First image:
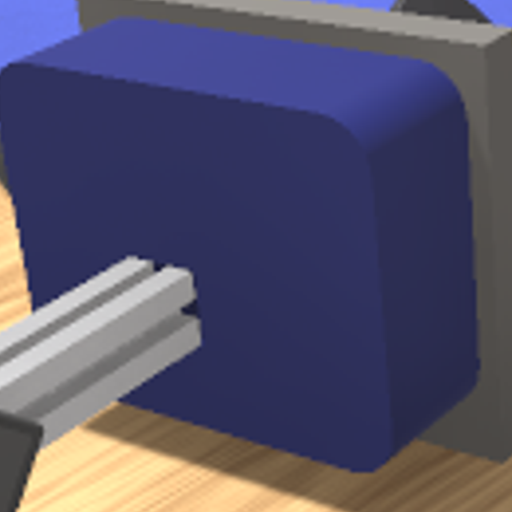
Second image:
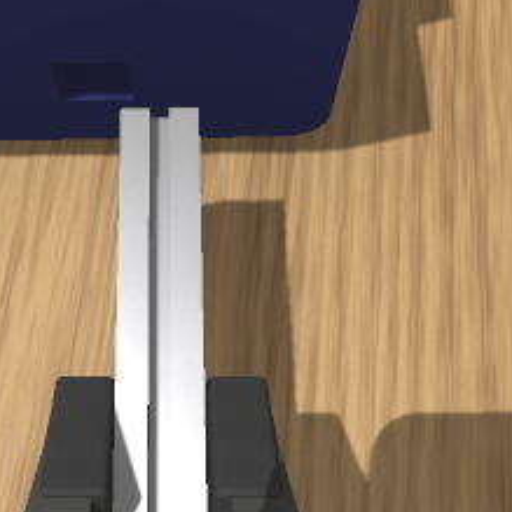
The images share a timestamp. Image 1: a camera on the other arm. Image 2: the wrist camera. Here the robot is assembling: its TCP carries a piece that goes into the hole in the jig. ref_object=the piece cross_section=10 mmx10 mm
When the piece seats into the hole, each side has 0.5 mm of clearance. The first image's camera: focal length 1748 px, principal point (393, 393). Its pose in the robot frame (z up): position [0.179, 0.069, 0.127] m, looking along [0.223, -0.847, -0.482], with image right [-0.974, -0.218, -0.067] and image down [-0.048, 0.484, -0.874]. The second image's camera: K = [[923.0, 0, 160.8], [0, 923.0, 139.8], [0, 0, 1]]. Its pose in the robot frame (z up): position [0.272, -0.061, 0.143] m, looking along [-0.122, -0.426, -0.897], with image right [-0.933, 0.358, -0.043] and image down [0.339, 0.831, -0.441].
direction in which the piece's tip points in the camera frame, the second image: [0.00, -0.90, 0.44]
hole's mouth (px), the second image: (93, 82)
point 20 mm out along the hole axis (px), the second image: (87, 209)
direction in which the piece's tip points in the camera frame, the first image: [0.55, -0.44, 0.71]
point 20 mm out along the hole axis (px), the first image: (64, 363)
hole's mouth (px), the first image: (167, 300)
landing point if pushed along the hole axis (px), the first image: (220, 267)
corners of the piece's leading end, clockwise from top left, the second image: (121, 109), (198, 107), (199, 141), (126, 142)
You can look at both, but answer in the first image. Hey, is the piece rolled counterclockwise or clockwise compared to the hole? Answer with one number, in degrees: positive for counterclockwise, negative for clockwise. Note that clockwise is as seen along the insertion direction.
0
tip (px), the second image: (161, 125)
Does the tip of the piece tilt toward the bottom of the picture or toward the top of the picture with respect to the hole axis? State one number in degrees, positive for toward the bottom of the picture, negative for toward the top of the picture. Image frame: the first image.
0
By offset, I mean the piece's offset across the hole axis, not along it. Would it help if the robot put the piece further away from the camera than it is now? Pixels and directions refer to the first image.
Yes
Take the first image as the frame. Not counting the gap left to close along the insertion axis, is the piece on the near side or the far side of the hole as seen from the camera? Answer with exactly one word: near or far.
near
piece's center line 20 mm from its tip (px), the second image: (161, 269)
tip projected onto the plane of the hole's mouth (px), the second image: (161, 55)
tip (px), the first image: (165, 300)
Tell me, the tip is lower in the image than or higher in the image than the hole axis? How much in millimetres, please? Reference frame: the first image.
0.1 mm higher
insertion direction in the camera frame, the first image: [0.56, -0.43, 0.71]
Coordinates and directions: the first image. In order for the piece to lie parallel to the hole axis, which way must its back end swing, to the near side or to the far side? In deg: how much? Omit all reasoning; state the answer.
0°
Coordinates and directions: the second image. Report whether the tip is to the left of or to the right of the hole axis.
right
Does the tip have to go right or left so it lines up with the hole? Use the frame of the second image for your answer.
left
